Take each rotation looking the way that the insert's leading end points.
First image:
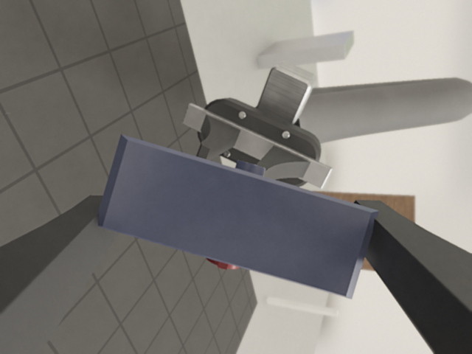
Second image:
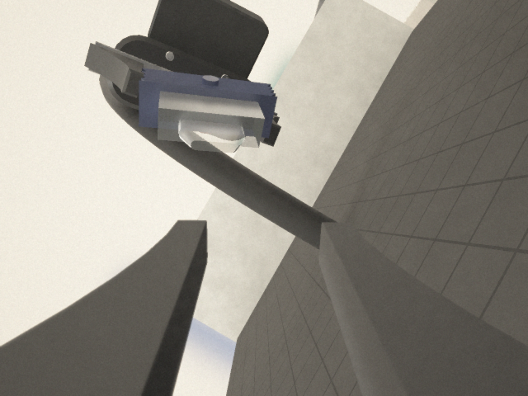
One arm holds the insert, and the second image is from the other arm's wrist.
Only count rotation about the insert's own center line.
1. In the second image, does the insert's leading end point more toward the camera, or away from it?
Toward
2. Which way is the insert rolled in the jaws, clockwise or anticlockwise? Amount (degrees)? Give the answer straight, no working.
Clockwise, 15°
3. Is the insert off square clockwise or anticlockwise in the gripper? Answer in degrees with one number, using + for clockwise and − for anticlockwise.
15
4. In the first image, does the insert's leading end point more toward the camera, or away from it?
Away
